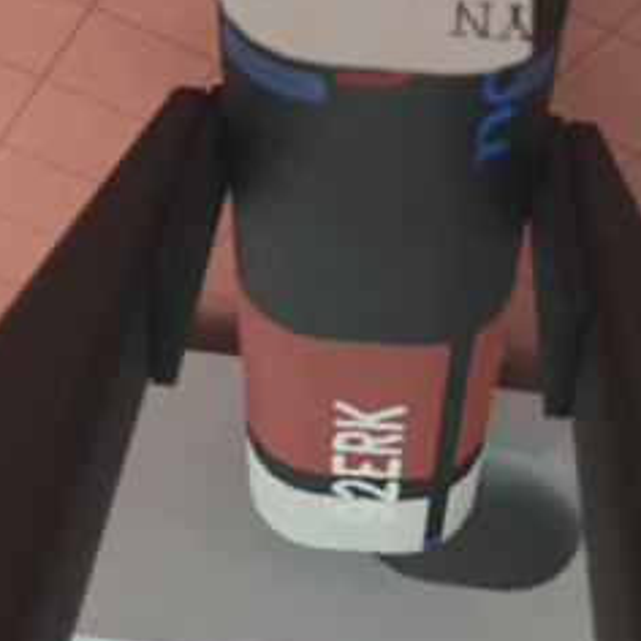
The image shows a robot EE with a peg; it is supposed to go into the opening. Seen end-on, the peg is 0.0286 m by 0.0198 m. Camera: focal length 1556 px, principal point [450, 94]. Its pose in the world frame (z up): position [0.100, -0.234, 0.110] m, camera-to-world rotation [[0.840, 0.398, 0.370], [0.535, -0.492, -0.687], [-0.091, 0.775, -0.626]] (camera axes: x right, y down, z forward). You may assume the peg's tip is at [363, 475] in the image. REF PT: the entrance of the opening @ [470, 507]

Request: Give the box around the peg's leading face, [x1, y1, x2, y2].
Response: [250, 401, 474, 552]

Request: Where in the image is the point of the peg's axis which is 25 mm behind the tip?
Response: [369, 380]

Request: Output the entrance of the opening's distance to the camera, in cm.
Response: 20.7 cm

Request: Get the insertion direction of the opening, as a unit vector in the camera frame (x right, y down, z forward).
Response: [-0.08, 0.62, 0.78]

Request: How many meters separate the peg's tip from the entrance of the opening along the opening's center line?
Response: 0.005 m

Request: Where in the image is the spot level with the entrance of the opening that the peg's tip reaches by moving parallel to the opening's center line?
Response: [361, 491]

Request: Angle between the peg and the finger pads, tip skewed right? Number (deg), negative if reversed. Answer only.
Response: 1

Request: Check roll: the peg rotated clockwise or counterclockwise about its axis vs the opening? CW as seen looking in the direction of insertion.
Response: counterclockwise

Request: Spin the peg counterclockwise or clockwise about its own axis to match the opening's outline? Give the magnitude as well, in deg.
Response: clockwise, 3°

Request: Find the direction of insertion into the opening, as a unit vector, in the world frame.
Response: [0.46, -0.89, 0.00]

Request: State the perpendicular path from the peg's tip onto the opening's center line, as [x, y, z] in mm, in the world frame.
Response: [12.5, 6.6, 0.4]

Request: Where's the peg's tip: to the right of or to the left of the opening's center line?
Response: left

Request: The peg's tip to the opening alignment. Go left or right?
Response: right

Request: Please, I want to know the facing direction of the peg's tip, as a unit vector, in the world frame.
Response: [0.48, -0.88, 0.00]

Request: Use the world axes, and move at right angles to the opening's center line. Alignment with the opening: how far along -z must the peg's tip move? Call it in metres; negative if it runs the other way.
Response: 0.000

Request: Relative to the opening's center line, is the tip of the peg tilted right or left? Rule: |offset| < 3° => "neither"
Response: neither

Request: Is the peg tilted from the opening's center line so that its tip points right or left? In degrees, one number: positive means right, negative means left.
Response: 1

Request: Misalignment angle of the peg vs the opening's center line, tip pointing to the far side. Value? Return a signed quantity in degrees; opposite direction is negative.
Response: 0

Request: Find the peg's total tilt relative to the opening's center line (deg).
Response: 1°
